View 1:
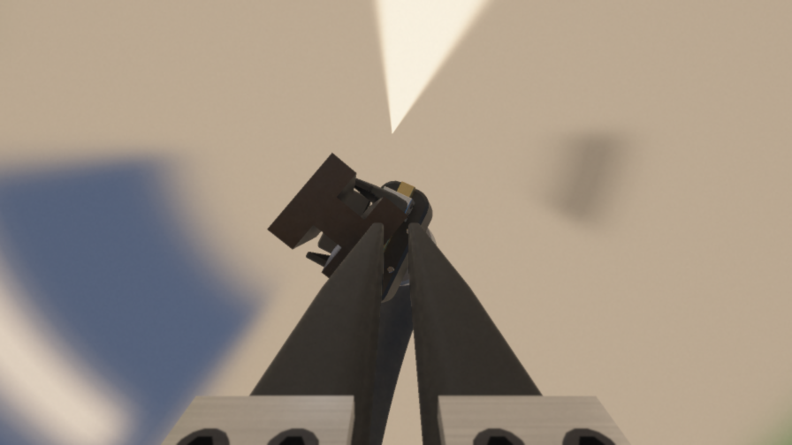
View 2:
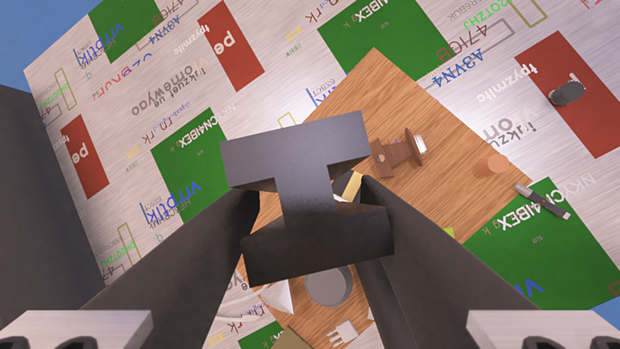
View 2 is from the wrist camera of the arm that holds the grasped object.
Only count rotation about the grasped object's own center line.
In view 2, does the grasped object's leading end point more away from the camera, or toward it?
Away
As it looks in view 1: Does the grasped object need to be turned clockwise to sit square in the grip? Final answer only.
No
